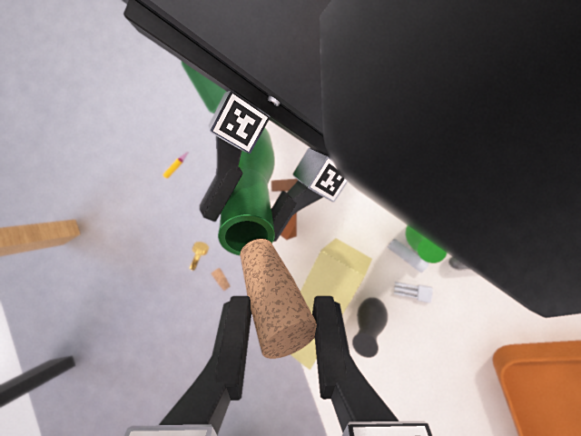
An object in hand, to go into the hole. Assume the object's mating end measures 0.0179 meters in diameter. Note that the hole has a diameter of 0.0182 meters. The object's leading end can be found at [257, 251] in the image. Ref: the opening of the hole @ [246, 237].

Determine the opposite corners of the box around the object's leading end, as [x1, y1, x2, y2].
[240, 239, 273, 264]
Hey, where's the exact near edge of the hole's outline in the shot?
[246, 220]
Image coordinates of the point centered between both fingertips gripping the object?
[282, 304]
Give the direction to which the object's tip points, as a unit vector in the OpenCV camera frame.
[-0.37, -0.57, 0.73]
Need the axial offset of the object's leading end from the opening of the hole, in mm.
5.0 mm
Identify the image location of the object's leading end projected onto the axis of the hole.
[246, 245]
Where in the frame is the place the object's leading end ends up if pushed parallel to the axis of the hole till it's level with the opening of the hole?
[256, 243]
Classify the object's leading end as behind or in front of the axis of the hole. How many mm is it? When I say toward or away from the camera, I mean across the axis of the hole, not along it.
behind, 4.1 mm
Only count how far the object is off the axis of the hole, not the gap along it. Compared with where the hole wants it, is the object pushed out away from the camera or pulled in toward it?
Pushed out
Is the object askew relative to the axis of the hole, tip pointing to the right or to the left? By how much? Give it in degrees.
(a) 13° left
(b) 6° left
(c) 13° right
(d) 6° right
a
